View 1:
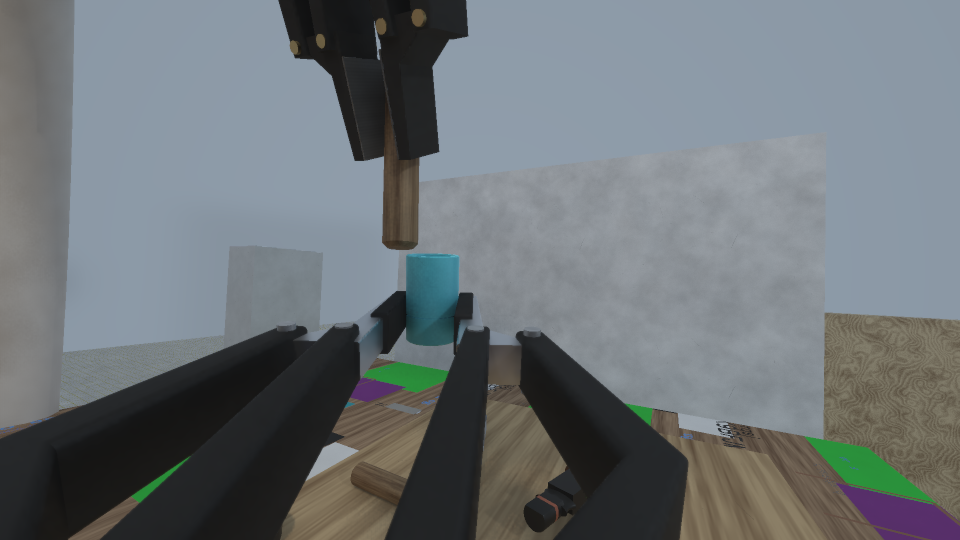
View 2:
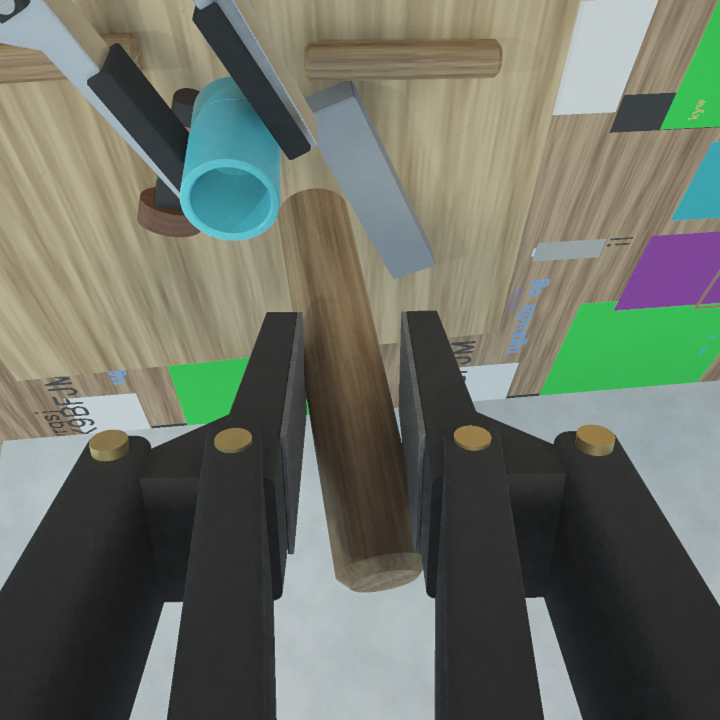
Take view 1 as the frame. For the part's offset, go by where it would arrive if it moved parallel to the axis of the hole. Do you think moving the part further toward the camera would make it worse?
No
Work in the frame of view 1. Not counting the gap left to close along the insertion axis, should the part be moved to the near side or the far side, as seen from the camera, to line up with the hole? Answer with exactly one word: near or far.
near
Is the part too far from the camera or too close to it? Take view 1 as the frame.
Too far from the camera, by 11 mm.
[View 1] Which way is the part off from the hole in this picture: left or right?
left
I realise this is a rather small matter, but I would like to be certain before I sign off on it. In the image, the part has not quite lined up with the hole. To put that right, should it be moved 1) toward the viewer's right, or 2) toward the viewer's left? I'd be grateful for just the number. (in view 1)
1
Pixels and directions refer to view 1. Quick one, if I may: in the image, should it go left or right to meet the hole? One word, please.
right
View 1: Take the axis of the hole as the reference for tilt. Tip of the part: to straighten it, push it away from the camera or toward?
Away
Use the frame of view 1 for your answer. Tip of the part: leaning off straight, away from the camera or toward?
Toward
